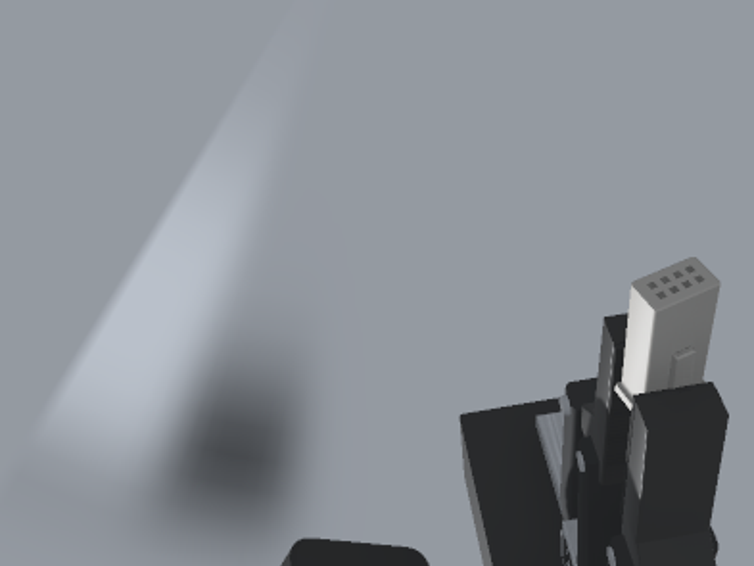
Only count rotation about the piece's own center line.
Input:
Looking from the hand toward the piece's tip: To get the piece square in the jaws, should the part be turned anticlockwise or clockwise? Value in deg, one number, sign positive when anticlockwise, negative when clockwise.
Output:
+16
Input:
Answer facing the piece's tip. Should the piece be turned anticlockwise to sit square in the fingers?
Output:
no
